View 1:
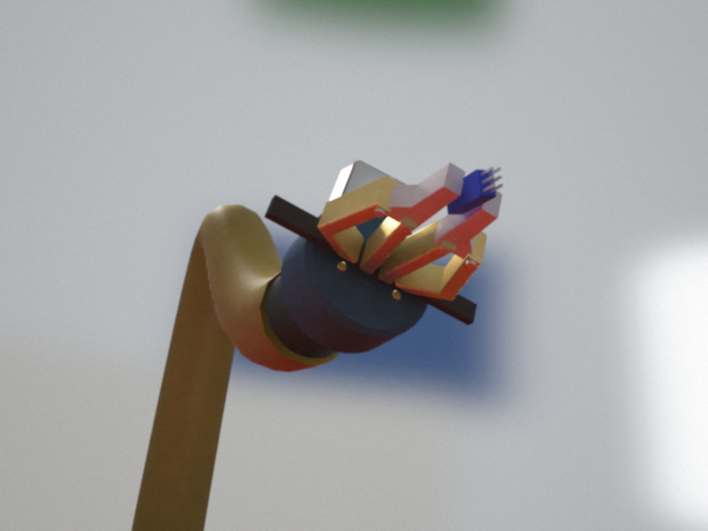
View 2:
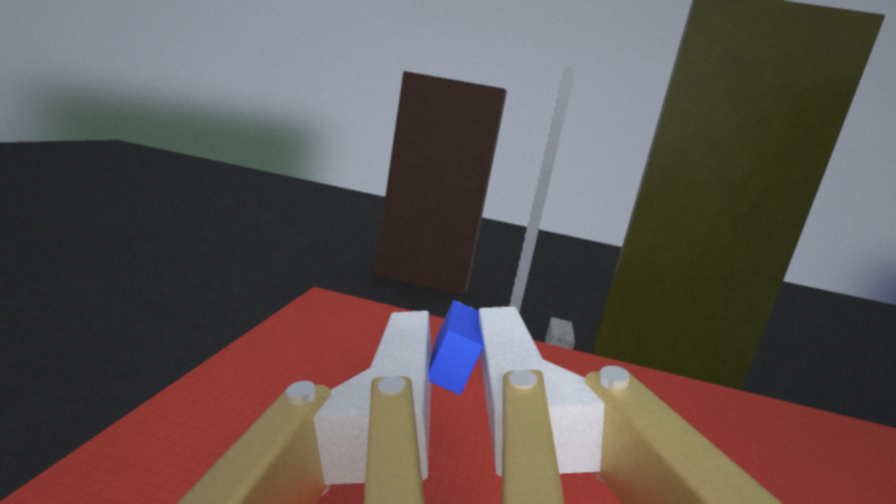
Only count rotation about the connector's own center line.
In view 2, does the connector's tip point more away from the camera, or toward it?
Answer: away
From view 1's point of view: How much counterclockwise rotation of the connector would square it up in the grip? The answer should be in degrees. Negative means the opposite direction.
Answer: -27
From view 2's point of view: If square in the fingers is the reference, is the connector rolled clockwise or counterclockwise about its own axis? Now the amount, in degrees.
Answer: clockwise, 27 degrees
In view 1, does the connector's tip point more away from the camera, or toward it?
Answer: toward
